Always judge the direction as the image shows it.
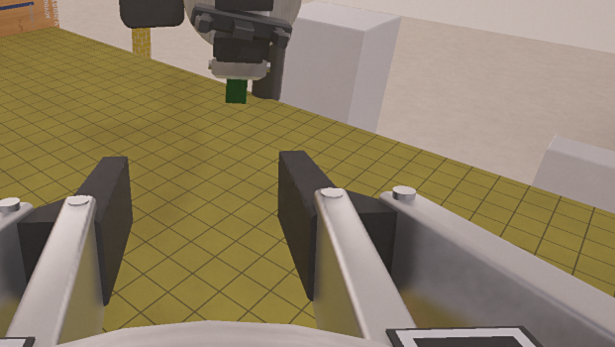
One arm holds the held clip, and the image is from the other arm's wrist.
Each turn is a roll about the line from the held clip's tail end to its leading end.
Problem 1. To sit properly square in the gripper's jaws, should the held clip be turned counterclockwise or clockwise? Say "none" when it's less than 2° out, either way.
counterclockwise

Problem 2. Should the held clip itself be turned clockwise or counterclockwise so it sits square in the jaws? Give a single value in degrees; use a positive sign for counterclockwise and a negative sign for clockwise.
9
